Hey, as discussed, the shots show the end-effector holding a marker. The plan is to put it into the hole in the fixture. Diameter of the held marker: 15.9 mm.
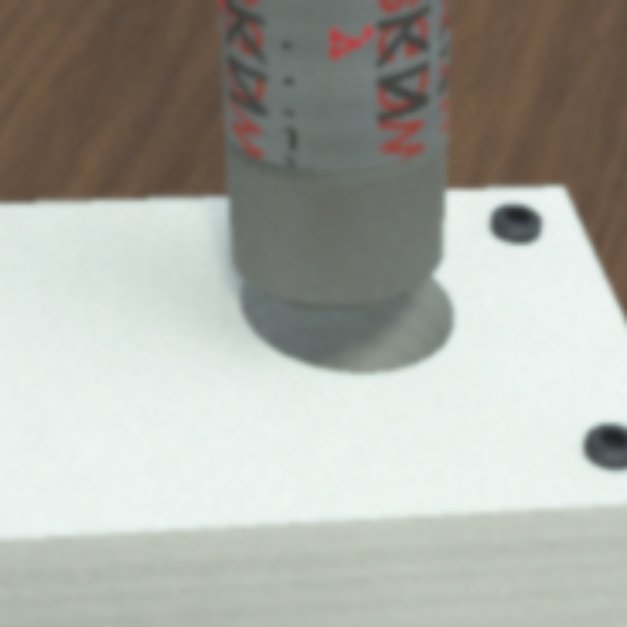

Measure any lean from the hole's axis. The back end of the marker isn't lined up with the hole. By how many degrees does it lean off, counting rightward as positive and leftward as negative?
-8°

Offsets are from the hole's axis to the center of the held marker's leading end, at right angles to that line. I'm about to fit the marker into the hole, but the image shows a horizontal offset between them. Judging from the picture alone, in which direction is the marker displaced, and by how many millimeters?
Left, 1.2 mm.

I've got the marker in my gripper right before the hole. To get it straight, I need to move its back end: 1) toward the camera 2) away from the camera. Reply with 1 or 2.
1

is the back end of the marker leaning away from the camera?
yes
